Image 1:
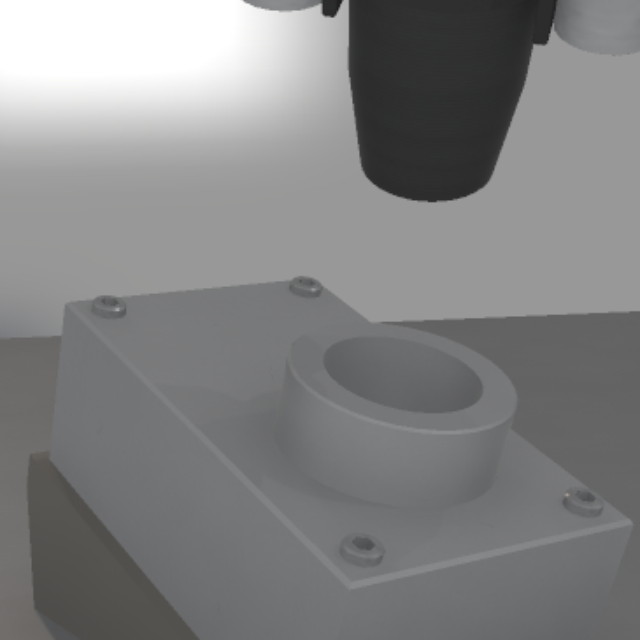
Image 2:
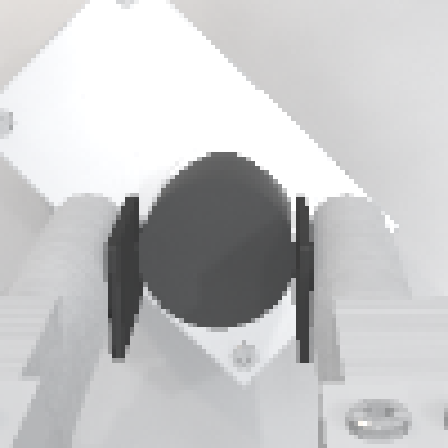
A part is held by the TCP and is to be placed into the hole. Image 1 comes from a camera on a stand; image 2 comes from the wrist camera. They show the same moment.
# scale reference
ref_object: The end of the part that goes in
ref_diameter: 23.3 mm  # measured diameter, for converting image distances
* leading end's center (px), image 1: [426, 163]
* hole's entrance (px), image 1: [403, 373]
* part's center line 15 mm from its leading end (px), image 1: [437, 64]
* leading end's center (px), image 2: [224, 200]
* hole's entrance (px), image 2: [237, 218]
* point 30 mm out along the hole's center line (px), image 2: [245, 224]
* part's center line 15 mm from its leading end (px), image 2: [220, 227]
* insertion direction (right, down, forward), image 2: [-0.08, 0.01, 1.00]
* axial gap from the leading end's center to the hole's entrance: 29.7 mm
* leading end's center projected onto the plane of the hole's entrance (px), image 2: [218, 198]
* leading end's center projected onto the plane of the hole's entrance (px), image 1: [382, 355]

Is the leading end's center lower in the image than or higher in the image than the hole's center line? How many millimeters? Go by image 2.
4.2 mm higher

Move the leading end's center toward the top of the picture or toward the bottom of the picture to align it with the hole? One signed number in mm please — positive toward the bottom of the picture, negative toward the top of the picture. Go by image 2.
4.2

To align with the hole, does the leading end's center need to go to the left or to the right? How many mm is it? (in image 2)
3.9 mm right

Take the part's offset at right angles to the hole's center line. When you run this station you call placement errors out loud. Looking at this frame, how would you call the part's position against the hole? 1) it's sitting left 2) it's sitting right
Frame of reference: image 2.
1

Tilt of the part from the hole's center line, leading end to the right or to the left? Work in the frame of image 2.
right

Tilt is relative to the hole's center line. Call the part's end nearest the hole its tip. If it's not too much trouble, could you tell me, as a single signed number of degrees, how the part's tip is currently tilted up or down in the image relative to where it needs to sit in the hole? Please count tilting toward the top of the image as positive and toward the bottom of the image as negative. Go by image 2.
+16.6°

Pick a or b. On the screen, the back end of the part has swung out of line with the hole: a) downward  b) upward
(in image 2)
a
